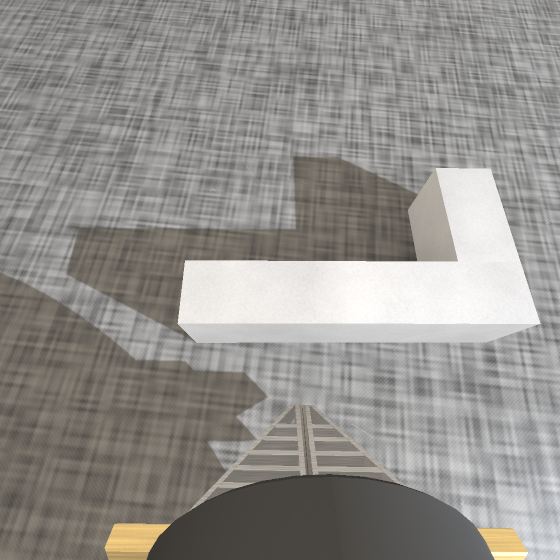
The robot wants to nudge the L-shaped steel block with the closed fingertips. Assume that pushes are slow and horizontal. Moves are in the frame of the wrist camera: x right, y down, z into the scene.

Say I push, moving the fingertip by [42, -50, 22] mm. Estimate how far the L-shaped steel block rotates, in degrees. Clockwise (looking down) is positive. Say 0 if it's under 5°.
0
